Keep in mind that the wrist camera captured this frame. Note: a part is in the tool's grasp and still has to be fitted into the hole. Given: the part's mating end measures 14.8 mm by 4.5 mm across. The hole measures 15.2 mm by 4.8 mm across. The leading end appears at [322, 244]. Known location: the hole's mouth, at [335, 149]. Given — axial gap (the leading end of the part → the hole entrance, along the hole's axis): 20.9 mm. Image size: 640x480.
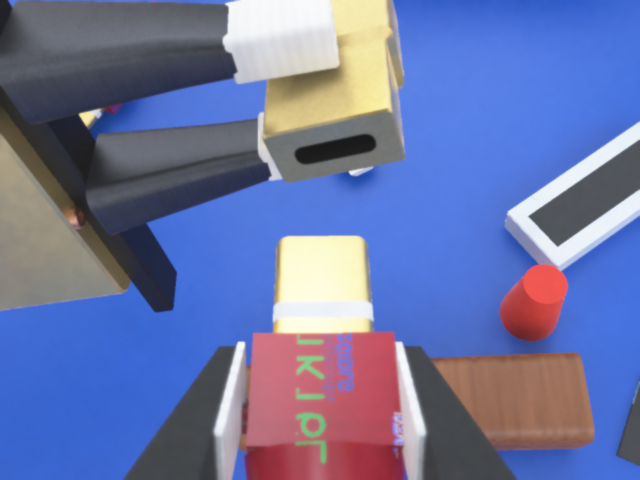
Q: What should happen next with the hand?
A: Turn the part 17° anticlockwise, as seen from its rear end. Shift the part 2.4 mm to the right. Then push it straight in.

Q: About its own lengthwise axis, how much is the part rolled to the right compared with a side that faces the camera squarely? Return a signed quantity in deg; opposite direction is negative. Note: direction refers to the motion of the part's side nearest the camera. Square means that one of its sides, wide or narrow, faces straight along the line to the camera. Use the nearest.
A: 1

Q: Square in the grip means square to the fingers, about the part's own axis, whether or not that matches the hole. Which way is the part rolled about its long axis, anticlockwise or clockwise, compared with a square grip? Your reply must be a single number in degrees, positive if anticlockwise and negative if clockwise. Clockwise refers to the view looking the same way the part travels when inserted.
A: 0
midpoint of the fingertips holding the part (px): [319, 371]
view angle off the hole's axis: 46°
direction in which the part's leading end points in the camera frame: [-0.01, -0.80, 0.60]
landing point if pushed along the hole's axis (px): [321, 151]
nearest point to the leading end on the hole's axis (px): [336, 242]
